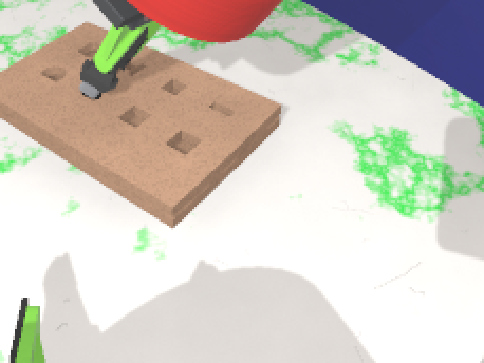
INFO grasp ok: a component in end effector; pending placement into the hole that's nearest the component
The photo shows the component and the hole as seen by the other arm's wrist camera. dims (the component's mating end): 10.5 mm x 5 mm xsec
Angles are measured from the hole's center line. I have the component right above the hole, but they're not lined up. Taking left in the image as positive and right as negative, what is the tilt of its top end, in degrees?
-25.7°

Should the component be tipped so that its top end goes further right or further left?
left

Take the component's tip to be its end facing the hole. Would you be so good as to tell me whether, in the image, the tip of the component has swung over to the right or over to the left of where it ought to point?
It has swung 25.7° over to the left.

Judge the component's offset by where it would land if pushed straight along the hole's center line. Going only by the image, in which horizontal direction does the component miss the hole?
Leftward

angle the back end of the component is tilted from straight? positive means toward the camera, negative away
+23.5°
